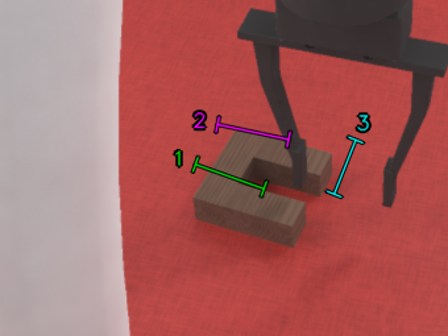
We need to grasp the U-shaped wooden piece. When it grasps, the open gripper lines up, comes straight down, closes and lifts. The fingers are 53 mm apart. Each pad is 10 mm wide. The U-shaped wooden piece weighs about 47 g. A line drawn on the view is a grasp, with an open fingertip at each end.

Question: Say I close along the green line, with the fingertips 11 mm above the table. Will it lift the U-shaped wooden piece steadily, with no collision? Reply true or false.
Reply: true
